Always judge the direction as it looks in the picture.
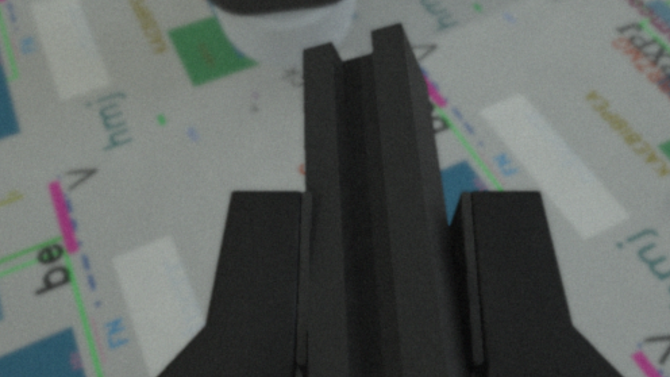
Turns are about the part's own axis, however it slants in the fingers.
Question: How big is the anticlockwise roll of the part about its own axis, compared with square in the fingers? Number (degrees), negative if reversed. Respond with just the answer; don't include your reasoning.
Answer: +19.0
